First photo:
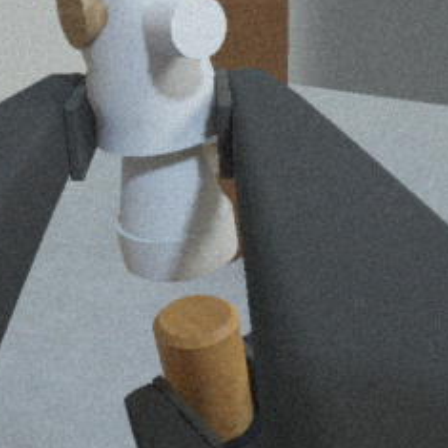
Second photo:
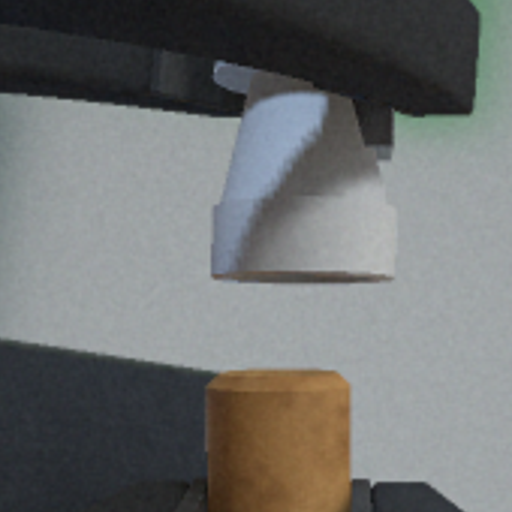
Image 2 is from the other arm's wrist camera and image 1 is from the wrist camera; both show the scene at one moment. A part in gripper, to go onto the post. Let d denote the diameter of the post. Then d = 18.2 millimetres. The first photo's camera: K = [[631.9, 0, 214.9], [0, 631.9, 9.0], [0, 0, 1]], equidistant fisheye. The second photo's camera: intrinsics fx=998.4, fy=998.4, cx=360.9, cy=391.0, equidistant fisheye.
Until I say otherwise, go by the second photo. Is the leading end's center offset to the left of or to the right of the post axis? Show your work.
Leading end at [303, 279], post at [278, 372]
Gap along the axis ≈ 11.8 mm
Pushed straight on, it lands at [303, 369]
Its miss has a component of 24.8 px to the right
Scale that way ≈ 7.79 px/mm
Offset = 24.8 / 7.79 = 3.2 mm
=> Right
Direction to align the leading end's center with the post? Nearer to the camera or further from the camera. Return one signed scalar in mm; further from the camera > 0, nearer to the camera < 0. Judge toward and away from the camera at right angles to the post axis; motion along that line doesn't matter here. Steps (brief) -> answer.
The second photo: leading end at [303, 279], post at [278, 372]
The first photo: leading end at [180, 252], post at [194, 315]
Let g be the gap along the axis, d the offset away from the second photo's camera, and s the offset to the right in the second photo
s ≈ 3.2 mm
In the second photo it looks 12.2 mm out along the axis: 1.0 g + 0.07 d = 12.2
In the first photo it looks -0.5 mm across the axis (right is positive): -0.5 d + 0.86 s = -0.5
Solving: g = 11.7 mm, d = 6.5 mm
=> -6.5
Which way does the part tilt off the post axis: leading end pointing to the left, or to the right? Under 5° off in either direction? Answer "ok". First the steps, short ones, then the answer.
Leading end at [303, 279]
20 mm back along its center line: [304, 129]
If it were straight, that would be at [303, 128]
The difference has a component of 1.4 px to the right
At about 7.56 px/mm, that's 1.4 / 7.56 = 0.2 mm
Its tail end leans asin(0.2 / 20) = 1° that way, so its leading end points to the left
=> ok
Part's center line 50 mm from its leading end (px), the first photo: [139, 17]
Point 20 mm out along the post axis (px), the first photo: [180, 235]
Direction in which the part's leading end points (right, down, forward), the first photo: [0.14, 0.98, 0.14]
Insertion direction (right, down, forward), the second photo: [0.00, 1.00, 0.09]
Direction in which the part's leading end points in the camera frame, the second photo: [-0.01, 1.00, 0.05]
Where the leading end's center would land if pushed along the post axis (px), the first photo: [188, 296]
